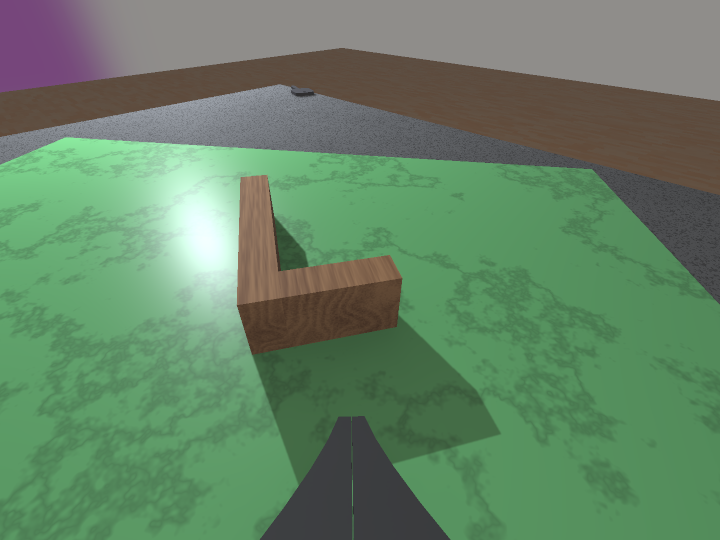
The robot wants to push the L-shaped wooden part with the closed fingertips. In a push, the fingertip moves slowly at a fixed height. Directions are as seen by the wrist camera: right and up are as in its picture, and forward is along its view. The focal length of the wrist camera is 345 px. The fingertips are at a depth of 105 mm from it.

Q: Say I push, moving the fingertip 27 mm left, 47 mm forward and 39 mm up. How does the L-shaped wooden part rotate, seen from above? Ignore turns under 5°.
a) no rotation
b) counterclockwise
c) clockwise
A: a

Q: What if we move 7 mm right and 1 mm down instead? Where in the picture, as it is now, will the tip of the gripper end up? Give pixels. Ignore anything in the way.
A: (375, 429)
